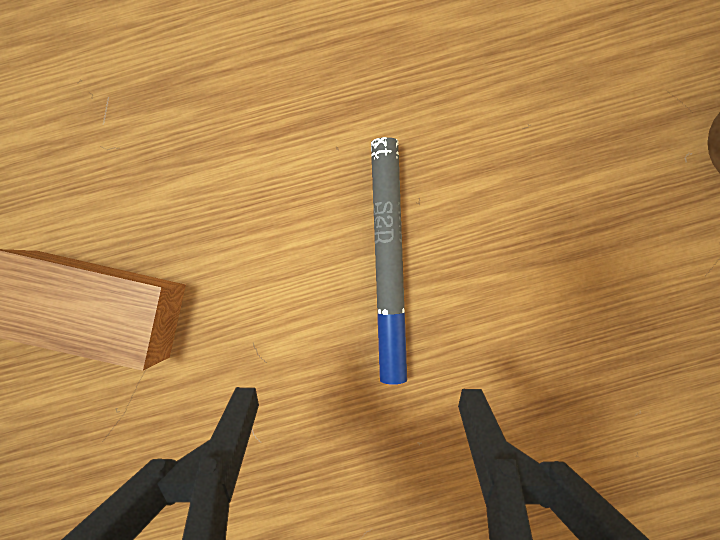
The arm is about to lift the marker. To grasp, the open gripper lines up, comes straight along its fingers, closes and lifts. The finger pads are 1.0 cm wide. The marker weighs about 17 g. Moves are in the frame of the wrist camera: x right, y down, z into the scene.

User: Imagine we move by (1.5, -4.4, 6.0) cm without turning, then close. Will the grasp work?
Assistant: No

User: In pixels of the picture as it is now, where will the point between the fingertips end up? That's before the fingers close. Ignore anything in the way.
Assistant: (387, 277)

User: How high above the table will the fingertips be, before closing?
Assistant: 2.5 cm
